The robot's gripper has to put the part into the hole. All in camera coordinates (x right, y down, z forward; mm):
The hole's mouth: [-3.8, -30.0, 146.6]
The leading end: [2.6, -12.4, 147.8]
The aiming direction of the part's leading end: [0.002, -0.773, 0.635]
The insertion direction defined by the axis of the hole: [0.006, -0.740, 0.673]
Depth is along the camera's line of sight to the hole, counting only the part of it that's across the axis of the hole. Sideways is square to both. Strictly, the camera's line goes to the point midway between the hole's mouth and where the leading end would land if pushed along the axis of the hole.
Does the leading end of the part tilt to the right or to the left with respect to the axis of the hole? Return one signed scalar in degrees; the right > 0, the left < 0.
0

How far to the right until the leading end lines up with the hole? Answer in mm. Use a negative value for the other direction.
-6.6

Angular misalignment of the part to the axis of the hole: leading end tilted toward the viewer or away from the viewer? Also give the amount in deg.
3 degrees toward

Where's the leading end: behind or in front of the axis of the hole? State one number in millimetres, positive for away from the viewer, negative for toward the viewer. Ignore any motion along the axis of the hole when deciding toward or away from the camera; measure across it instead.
12.7
